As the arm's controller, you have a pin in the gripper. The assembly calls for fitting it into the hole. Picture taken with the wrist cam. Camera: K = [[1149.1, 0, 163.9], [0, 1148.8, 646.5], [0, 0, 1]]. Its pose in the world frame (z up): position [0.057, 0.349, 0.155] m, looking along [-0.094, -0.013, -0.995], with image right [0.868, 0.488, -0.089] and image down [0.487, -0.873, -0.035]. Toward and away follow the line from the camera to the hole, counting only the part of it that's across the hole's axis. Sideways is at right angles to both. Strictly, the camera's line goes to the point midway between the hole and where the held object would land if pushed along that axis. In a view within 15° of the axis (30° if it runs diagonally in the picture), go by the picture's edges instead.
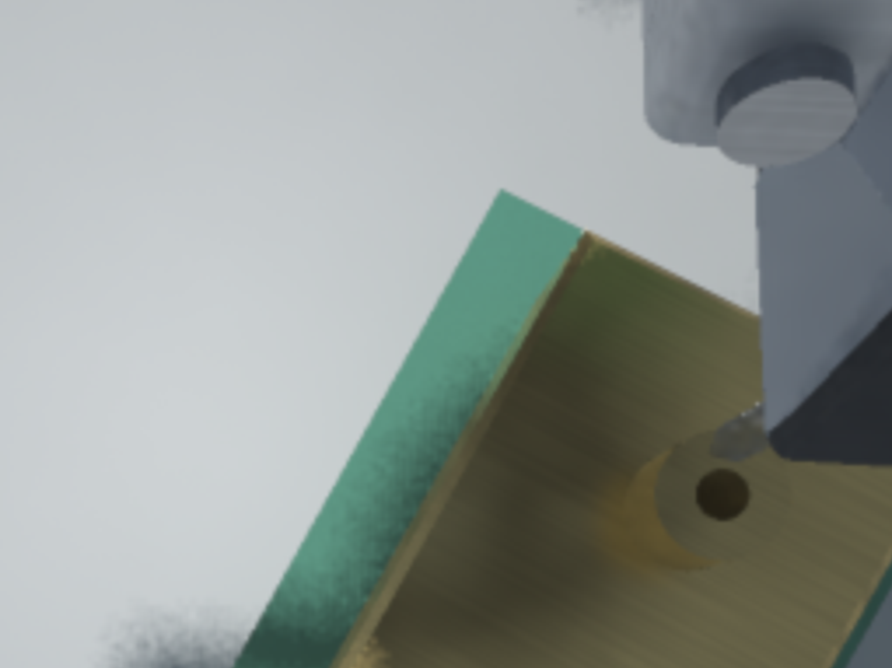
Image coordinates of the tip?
[710, 452]
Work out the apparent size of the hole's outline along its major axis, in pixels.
55 px
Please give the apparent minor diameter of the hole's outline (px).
52 px
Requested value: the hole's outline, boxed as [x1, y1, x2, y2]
[695, 468, 749, 520]
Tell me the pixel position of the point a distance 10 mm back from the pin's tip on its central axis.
[755, 430]
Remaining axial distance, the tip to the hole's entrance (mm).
4 mm
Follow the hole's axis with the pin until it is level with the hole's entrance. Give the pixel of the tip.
[693, 461]
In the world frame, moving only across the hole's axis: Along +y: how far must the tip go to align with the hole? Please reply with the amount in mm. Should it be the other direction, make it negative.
-2
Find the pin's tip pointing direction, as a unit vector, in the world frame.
[-0.01, 0.01, -1.00]
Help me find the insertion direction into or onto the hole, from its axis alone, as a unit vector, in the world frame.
[0.00, 0.00, -1.00]
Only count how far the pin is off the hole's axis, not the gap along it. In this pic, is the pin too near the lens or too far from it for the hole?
Too near
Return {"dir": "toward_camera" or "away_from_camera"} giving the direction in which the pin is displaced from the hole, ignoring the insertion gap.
{"dir": "toward_camera"}
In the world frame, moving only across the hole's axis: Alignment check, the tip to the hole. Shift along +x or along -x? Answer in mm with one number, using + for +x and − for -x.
4
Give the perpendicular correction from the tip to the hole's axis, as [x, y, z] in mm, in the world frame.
[4.0, -1.6, 0.0]
